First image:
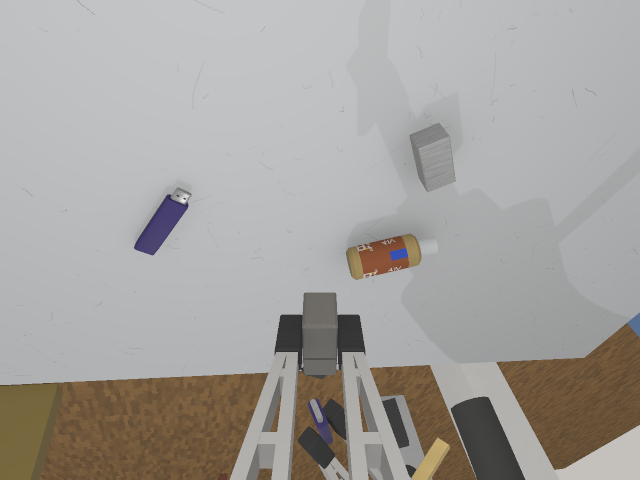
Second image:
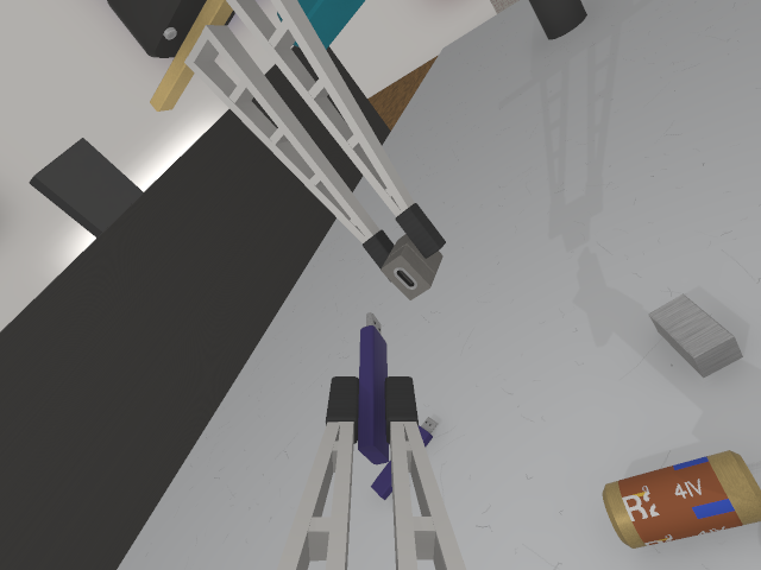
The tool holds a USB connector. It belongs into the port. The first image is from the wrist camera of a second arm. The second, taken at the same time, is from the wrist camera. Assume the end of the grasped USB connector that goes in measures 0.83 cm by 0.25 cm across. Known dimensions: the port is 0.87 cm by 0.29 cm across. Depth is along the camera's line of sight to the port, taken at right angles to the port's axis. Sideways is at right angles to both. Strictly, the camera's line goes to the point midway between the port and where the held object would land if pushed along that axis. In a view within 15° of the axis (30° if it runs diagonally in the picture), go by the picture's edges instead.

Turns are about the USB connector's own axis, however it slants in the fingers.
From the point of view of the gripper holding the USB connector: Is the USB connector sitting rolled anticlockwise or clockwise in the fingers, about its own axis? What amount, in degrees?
Anticlockwise, 25°
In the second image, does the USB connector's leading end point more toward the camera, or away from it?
Away
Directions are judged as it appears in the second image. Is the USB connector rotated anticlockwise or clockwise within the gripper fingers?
Anticlockwise
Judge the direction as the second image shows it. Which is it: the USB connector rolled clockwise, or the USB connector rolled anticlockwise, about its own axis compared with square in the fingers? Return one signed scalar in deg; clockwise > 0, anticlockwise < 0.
-25
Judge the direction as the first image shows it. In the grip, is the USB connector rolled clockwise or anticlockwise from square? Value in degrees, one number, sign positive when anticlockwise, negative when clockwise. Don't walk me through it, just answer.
-25
